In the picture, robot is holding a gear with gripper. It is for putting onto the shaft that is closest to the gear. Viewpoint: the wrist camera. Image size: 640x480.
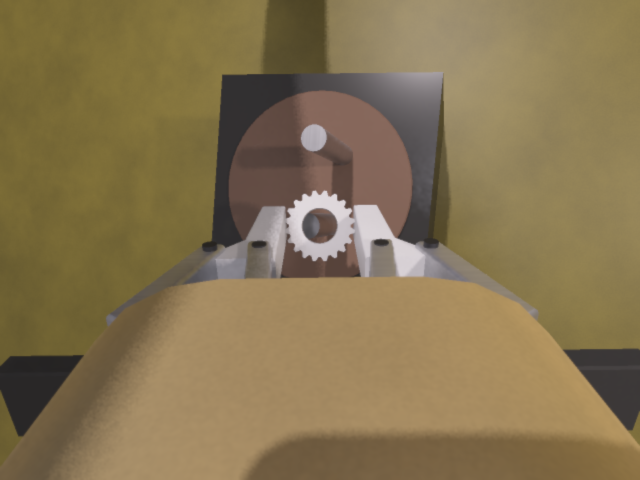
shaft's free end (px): (306, 225)
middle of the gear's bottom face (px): (319, 226)
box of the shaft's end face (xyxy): [294, 212, 319, 239]
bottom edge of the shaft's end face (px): (307, 239)
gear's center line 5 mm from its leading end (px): (319, 226)
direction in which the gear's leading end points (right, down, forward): [0.01, -0.01, 1.00]
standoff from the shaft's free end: 6 mm
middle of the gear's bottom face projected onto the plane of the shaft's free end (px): (323, 225)
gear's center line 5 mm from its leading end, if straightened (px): (316, 226)
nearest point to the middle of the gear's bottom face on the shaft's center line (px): (302, 226)
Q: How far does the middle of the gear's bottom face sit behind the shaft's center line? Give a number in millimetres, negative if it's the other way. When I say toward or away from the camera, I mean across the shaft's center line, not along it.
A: -7
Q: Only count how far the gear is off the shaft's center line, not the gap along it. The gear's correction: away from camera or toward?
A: Away from the camera.
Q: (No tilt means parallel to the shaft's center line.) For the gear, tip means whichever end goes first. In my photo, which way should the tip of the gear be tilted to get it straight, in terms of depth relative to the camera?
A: Toward the camera
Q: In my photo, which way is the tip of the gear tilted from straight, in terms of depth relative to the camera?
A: Away from the camera
